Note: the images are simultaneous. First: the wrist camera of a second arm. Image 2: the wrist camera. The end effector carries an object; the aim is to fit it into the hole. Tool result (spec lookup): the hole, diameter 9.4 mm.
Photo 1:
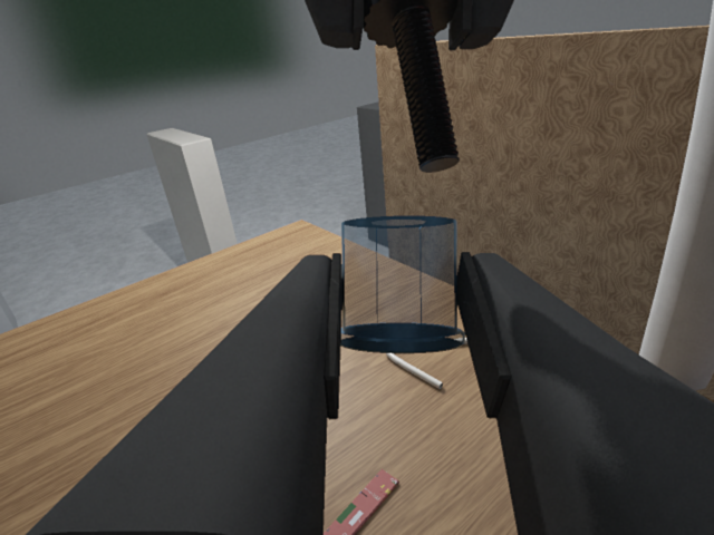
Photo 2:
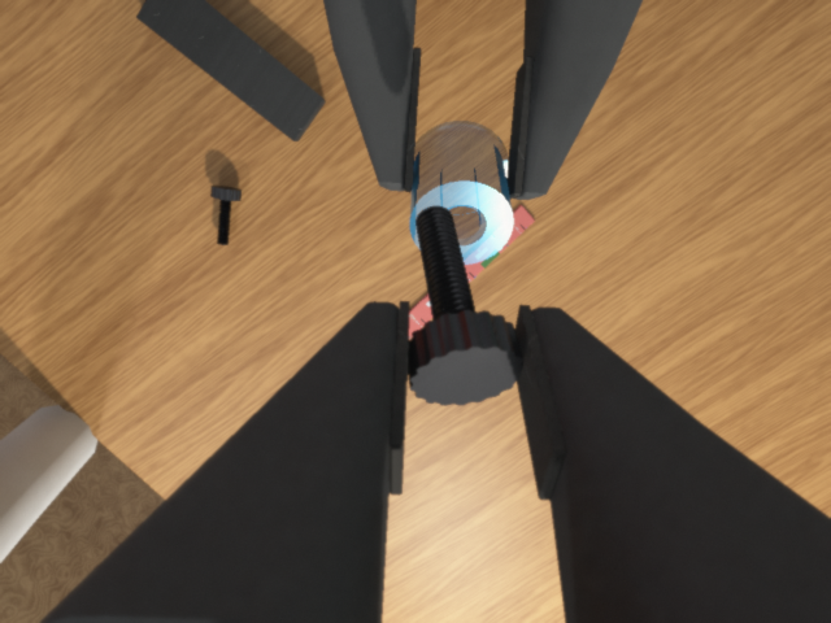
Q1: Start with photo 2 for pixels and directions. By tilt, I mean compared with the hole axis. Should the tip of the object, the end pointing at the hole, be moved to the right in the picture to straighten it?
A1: Yes
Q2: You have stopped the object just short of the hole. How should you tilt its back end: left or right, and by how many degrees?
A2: Left, 8°
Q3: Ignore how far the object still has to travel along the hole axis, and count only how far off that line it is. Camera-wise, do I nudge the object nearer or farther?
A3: farther
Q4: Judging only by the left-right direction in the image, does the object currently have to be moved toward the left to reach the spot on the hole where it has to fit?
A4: No
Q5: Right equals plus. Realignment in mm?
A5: 6 mm
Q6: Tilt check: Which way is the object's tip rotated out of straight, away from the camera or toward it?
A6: The tip is rotated 8° toward the camera.
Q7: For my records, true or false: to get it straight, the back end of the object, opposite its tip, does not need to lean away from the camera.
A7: True
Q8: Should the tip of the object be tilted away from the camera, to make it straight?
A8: Yes
